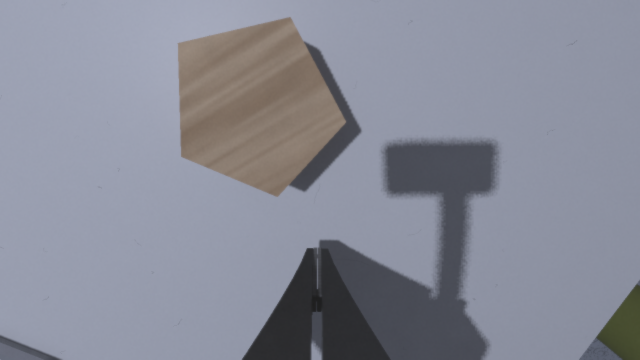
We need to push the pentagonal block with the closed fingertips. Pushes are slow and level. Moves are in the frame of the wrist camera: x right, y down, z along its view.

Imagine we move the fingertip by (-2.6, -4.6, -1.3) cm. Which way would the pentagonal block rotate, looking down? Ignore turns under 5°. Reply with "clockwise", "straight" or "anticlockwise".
clockwise

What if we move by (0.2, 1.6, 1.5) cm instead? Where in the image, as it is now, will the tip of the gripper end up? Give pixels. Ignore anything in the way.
(321, 274)

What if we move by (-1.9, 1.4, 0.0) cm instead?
(282, 280)

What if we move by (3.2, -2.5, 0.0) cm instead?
(376, 208)
